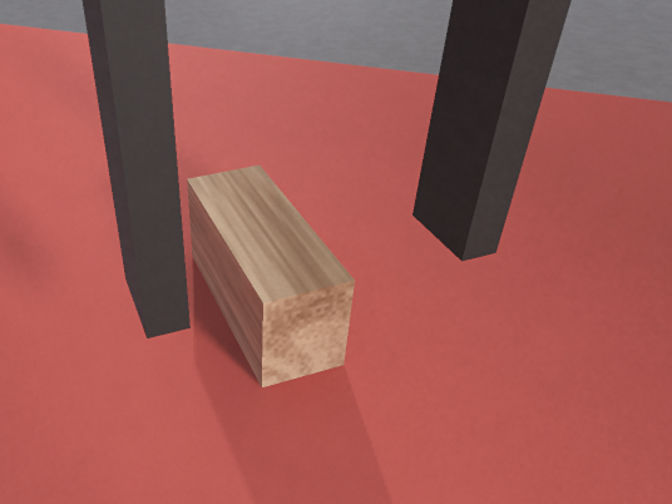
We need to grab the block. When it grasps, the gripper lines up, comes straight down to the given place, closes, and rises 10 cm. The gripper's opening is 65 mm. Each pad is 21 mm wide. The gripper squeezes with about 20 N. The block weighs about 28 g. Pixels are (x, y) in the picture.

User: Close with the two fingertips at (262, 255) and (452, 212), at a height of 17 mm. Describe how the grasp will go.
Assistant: A finger hits the block on the way in.
